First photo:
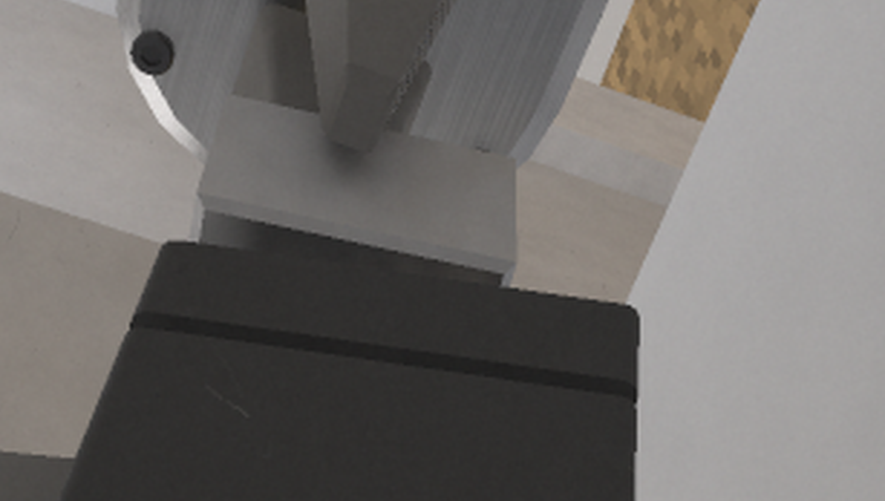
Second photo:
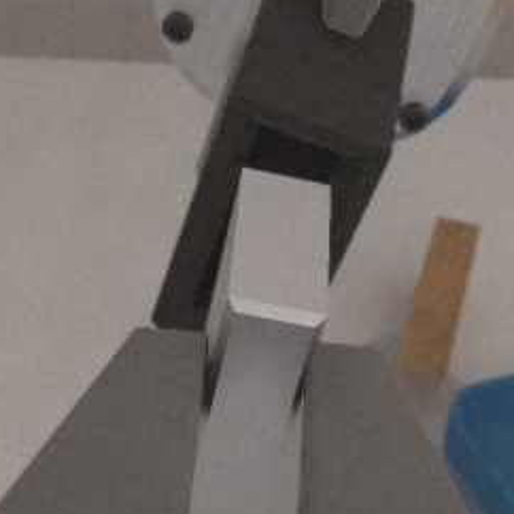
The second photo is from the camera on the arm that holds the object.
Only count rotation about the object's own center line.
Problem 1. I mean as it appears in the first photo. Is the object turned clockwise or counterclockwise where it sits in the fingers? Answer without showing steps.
counterclockwise
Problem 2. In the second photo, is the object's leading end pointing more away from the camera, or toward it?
away
